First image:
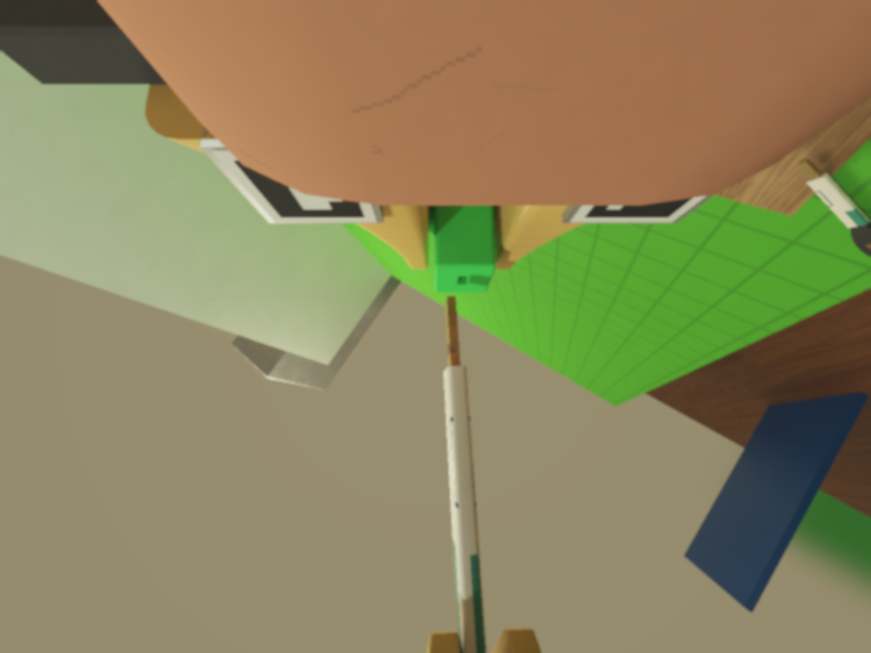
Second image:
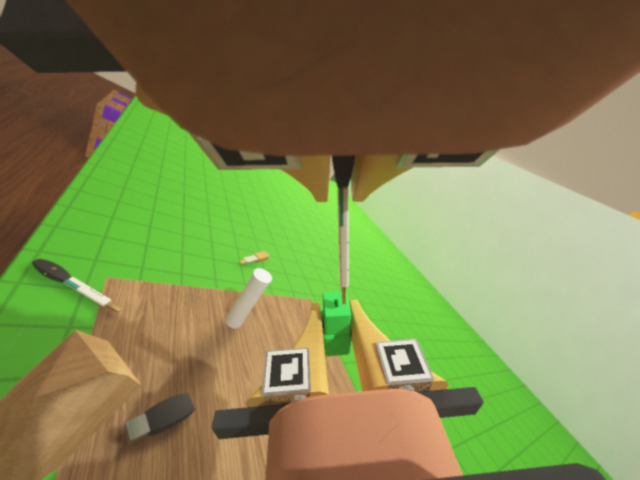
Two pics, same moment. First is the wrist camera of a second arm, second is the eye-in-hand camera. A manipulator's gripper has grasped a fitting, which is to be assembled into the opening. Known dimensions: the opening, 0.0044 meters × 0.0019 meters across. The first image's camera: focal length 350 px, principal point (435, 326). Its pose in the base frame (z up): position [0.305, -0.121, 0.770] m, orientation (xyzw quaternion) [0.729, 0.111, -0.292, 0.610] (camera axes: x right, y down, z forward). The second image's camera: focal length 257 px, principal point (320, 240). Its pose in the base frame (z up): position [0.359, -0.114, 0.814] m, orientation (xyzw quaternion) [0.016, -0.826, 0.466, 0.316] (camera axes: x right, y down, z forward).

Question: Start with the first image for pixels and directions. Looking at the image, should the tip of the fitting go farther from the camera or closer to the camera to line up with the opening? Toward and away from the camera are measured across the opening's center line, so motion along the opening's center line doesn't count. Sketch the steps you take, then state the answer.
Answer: The first image: tip at (450, 299), opening at (463, 281)
The second image: tip at (343, 300), opening at (336, 303)
Let g be the gap along the axis, d the offset away from the first image's camera, and s the offset to the right in the first image
s ≈ -2.6 mm
In the first image it looks 3.4 mm out along the axis: 0.92 g + 0.38 d + 0.01 s = 3.4
In the second image it looks 1.1 mm out along the axis: 0.63 g + 0.76 d - 0.17 s = 1.1
Solving: g = 5.1 mm, d = -3.4 mm
=> Farther
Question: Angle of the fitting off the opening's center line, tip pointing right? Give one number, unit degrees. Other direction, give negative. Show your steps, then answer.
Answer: Tip at (450, 299)
50 mm back along its center line: (469, 602)
If it were straight, that would be at (453, 605)
The difference has a component of 15.6 px right
At about 6.45 px/mm, that's 15.6 / 6.45 = 2.4 mm
Its tail end leans asin(2.4 / 50) = 3° that way, so its tip points left
=> -3
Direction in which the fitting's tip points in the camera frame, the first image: [-0.05, -0.97, 0.24]
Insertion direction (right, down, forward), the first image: [0.00, -0.97, 0.26]
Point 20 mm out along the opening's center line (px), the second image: (337, 271)
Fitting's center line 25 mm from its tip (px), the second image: (343, 257)
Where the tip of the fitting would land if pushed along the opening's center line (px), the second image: (343, 308)
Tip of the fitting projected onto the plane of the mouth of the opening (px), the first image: (449, 274)
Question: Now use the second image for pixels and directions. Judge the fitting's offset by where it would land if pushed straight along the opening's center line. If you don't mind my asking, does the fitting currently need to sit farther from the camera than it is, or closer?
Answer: farther
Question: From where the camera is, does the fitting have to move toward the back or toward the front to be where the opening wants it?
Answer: back
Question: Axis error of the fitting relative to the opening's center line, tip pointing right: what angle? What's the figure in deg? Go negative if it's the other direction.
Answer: 3
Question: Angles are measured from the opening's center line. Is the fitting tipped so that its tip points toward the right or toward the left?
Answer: Its tip points toward the right.
